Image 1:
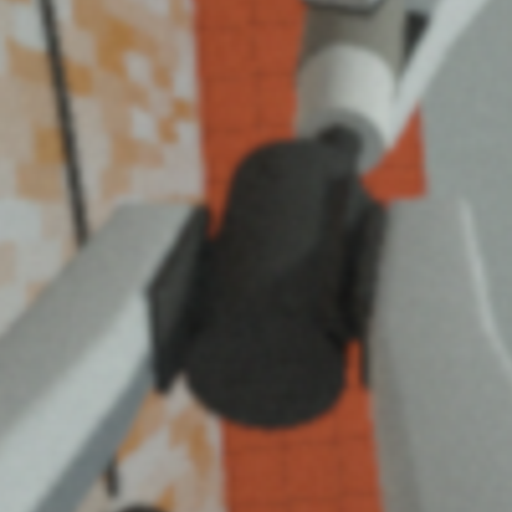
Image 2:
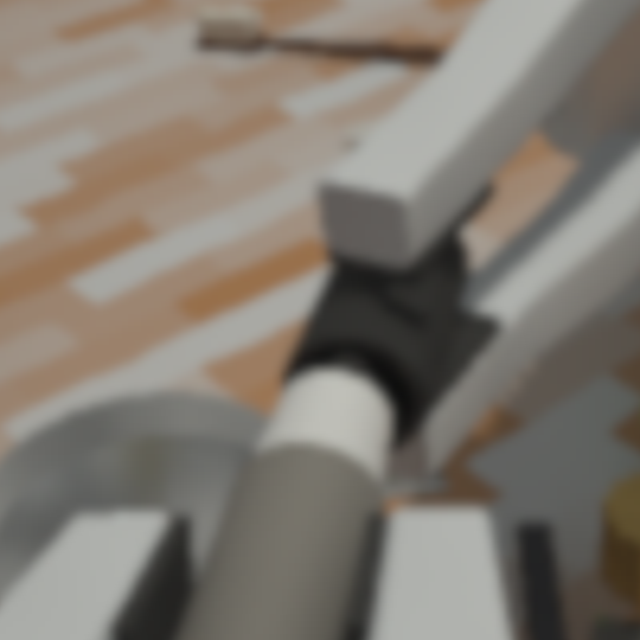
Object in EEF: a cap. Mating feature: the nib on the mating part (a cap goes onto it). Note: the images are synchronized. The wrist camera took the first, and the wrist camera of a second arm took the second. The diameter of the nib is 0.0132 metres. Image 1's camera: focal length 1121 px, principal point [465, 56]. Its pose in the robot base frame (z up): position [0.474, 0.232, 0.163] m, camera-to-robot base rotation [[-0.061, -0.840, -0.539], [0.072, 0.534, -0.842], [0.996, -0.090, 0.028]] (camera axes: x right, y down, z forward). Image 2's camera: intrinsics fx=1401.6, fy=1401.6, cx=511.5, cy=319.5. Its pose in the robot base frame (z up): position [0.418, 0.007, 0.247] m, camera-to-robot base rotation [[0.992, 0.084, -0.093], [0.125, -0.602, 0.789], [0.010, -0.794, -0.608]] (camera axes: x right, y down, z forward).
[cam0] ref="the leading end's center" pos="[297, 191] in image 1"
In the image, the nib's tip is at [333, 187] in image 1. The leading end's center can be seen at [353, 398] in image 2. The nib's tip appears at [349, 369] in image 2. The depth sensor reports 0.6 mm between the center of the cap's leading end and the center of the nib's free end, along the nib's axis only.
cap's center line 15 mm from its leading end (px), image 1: [282, 275]
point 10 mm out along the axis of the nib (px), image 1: [326, 244]
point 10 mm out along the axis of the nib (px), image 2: [364, 319]
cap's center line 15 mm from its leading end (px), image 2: [382, 323]
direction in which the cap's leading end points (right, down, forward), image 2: [-0.14, 0.55, -0.82]
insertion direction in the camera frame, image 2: [-0.08, 0.56, -0.83]
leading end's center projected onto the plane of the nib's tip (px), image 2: [352, 402]
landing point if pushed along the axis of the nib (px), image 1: [298, 187]
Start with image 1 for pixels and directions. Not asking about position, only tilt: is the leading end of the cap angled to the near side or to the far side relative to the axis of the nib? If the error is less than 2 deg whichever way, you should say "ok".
far side
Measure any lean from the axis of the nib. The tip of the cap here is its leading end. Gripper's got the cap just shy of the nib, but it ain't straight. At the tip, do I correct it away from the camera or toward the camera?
Toward
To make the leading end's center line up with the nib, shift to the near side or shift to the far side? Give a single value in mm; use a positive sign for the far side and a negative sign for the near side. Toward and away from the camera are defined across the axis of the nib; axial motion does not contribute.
-0.8
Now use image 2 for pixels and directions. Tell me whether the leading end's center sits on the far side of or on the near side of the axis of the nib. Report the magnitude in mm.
4.2 mm to the far side
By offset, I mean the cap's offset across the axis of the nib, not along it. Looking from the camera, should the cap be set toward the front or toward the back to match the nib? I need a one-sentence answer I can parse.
It should be set toward the front.
